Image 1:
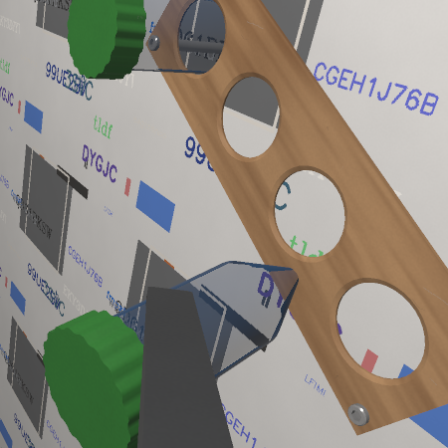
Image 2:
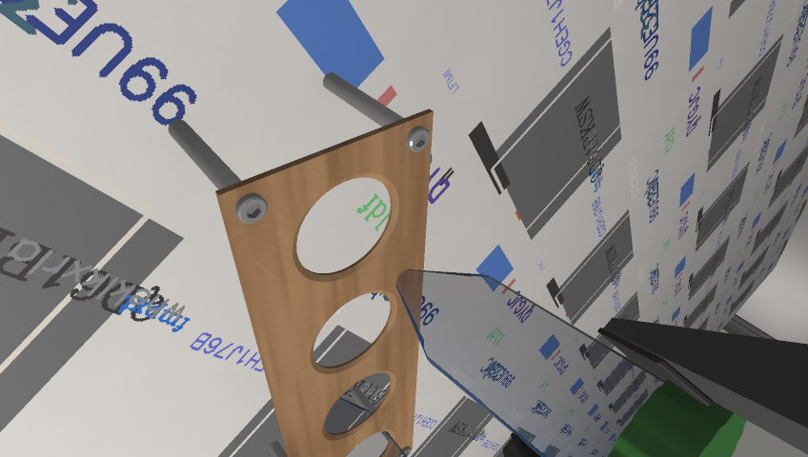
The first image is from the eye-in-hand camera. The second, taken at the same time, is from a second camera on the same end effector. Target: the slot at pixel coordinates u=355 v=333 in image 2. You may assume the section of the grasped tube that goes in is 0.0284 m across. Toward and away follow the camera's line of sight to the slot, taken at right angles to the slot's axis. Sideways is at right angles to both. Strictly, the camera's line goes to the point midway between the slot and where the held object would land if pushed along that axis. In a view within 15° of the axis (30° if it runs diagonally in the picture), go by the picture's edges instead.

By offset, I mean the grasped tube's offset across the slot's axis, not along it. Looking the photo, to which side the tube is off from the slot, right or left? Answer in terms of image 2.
Right
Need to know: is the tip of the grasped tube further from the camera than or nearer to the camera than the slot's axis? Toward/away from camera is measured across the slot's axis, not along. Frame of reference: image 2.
nearer
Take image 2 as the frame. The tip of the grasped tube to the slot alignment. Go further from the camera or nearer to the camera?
further
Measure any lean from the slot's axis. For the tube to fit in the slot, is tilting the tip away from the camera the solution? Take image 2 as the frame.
No
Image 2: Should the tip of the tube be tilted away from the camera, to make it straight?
No
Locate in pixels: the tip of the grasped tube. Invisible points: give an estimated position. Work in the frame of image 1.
(289, 277)
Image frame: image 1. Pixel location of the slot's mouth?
(304, 214)
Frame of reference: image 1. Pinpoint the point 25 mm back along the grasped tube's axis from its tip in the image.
(243, 303)
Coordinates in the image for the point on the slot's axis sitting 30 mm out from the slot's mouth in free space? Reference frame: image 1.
(239, 224)
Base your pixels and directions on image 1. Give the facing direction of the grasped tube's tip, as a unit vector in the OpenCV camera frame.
[0.75, -0.25, 0.61]
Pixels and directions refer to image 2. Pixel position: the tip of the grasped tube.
(405, 280)
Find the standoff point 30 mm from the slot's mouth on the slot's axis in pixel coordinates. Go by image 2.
(418, 402)
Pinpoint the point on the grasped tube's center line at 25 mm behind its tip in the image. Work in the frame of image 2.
(462, 320)
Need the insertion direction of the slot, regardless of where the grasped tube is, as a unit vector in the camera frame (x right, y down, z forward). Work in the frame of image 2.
[-0.63, -0.52, 0.58]
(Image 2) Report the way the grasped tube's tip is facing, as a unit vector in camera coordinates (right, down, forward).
[-0.62, -0.37, 0.69]
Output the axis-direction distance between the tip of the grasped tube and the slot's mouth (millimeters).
2
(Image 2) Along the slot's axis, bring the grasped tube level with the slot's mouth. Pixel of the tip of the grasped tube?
(400, 275)
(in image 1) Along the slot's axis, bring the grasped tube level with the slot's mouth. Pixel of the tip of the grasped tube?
(293, 276)
